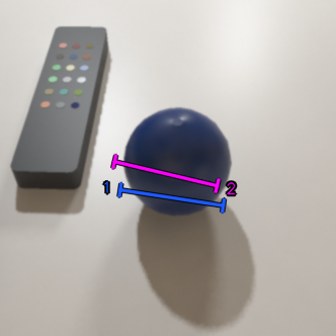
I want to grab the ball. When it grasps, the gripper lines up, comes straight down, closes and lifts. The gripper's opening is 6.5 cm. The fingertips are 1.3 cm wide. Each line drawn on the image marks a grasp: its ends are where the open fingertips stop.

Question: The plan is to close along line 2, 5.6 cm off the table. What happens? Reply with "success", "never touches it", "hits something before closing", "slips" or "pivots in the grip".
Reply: slips
